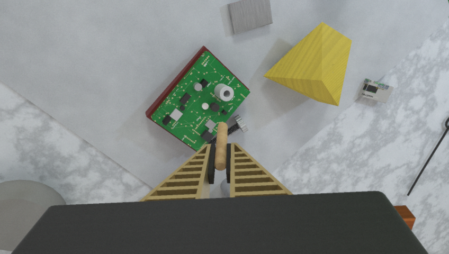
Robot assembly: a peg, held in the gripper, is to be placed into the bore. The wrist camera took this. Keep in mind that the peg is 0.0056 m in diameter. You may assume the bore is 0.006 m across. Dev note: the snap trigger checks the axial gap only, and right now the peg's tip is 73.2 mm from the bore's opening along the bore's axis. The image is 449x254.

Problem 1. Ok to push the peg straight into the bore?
Not yet. Swing the peg's rear end 21° to the right and 9° toward the top of the picture, pivoting on its tip. Shift the peg 30 mm to the right and 1 mm toward the top of the picture. Then guide it straight in.

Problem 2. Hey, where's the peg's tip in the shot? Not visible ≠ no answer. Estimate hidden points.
[222, 126]

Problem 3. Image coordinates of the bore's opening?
[226, 93]

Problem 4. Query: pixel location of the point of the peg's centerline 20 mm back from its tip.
[221, 144]

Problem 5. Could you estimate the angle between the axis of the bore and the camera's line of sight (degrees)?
24

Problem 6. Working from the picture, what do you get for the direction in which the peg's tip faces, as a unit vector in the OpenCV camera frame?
[0.02, -0.46, 0.89]

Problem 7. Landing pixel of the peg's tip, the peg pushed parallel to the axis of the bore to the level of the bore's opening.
[192, 98]

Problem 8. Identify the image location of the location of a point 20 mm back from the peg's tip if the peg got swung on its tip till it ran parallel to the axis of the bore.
[236, 138]
